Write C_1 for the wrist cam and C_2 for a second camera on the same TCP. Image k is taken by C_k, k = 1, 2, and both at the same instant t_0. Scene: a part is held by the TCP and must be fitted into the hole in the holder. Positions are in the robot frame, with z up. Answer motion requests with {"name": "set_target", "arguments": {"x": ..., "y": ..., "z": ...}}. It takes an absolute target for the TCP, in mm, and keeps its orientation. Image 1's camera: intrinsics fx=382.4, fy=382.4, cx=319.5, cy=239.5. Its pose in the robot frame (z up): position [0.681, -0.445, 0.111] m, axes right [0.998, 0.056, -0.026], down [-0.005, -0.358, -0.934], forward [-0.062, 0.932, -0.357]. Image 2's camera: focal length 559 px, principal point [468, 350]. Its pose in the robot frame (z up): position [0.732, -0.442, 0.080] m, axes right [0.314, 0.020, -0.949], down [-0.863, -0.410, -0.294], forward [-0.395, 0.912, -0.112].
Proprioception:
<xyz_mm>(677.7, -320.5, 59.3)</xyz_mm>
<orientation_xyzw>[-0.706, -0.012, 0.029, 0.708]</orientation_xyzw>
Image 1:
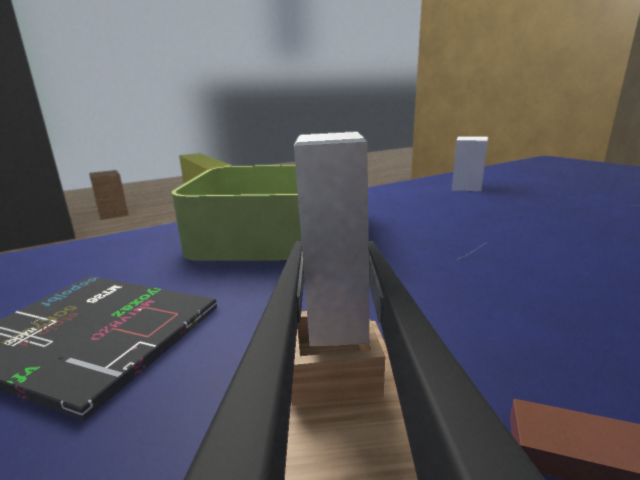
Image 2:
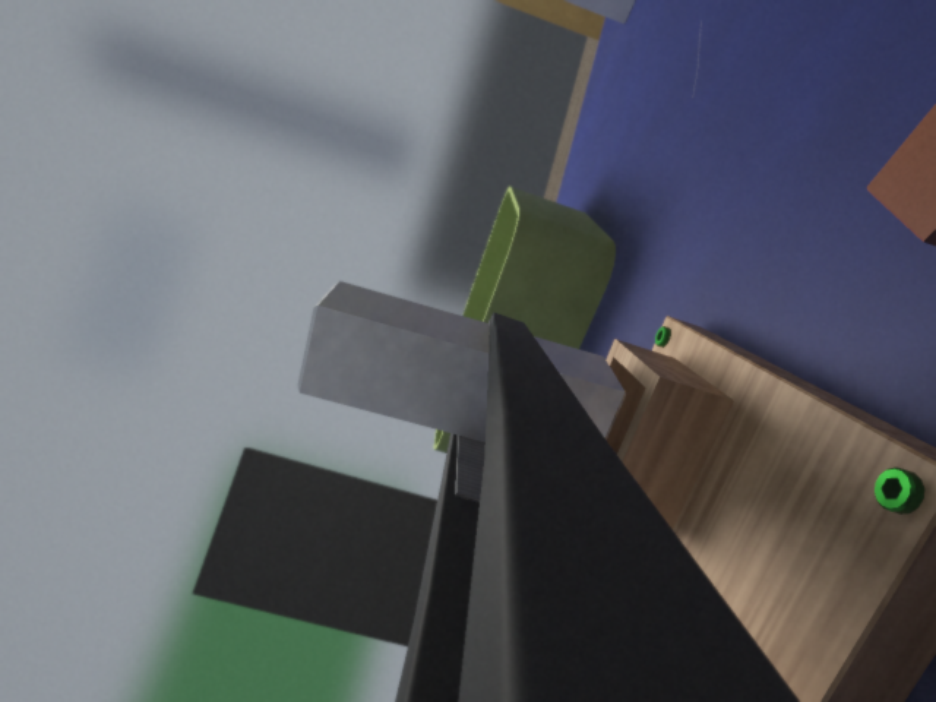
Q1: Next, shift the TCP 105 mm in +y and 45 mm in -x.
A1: {"name": "set_target", "arguments": {"x": 632.7, "y": -215.5, "z": 59.3}}

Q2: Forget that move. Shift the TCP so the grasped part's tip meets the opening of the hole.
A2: {"name": "set_target", "arguments": {"x": 674.9, "y": -316.2, "z": 55.2}}
